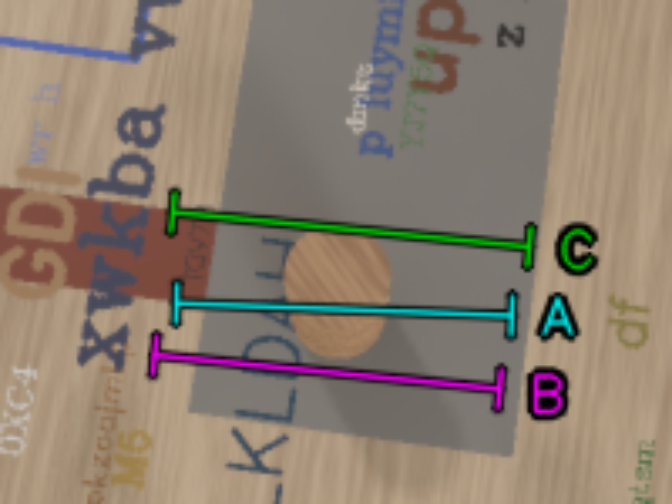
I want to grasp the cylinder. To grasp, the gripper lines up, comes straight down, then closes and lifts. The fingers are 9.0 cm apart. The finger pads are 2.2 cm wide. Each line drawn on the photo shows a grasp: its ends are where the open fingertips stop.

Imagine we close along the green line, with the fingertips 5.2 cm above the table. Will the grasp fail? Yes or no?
No
